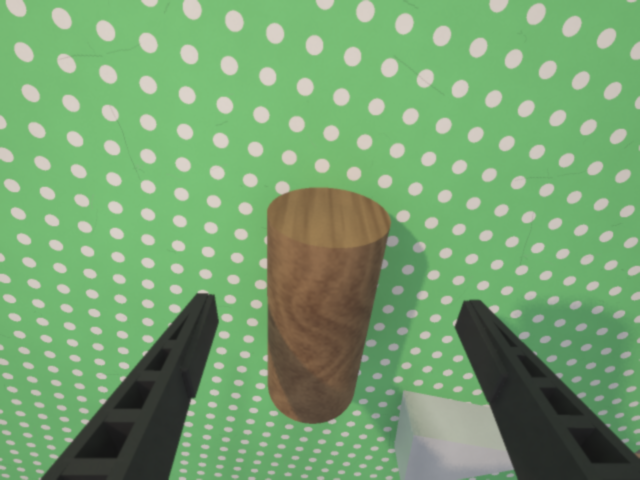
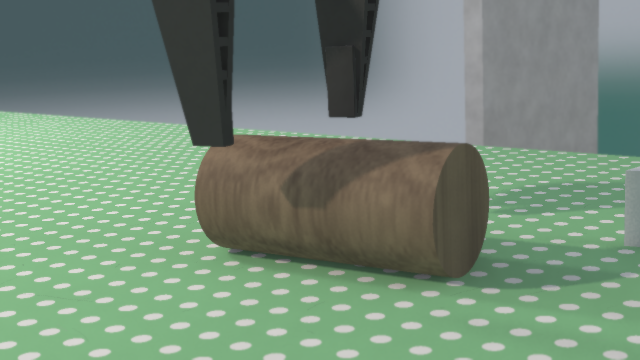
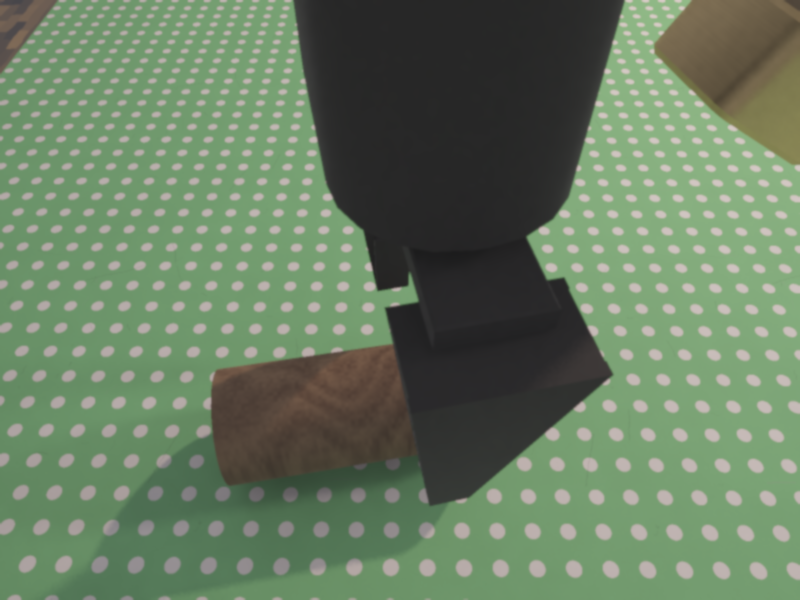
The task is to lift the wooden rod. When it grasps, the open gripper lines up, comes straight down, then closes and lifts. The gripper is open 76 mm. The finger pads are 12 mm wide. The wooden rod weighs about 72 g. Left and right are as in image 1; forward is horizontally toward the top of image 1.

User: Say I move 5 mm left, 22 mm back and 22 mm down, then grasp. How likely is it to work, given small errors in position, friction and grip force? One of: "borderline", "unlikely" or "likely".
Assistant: likely

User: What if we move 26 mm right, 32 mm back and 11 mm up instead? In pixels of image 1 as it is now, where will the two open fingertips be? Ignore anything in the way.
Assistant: [304, 400] and [526, 403]

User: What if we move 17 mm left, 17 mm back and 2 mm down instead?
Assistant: [176, 340] and [396, 345]

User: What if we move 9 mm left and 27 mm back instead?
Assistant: [203, 363] and [417, 367]

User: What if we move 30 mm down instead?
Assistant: [235, 252] and [432, 258]

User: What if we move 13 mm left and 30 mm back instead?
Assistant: [195, 369] and [406, 373]
